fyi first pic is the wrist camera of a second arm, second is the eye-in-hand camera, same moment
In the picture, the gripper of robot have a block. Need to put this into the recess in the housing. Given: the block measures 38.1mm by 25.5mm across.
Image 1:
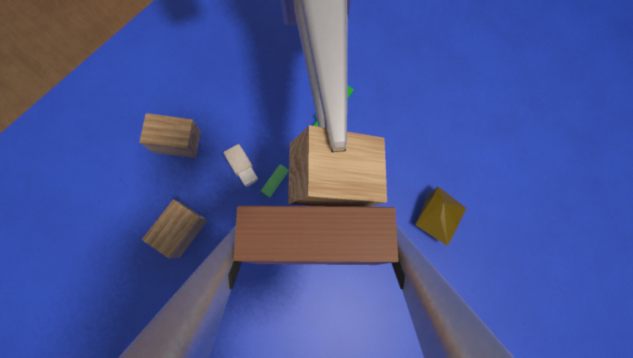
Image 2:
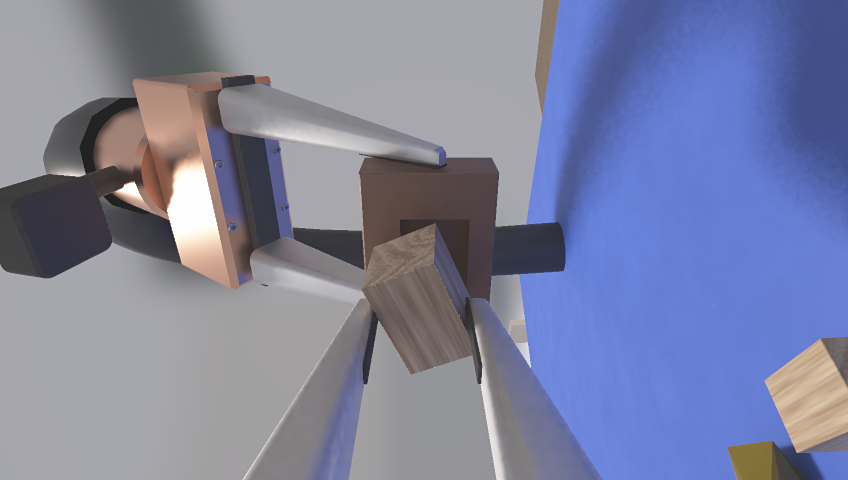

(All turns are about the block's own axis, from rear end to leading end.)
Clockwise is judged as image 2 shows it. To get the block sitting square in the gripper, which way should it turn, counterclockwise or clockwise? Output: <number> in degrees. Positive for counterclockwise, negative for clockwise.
-24
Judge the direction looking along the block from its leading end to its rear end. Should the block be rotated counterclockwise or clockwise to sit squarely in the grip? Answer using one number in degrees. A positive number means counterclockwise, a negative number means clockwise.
24
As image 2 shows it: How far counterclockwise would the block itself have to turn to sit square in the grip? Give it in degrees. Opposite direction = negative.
-24
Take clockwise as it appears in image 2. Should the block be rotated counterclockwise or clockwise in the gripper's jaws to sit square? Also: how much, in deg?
clockwise, 24°
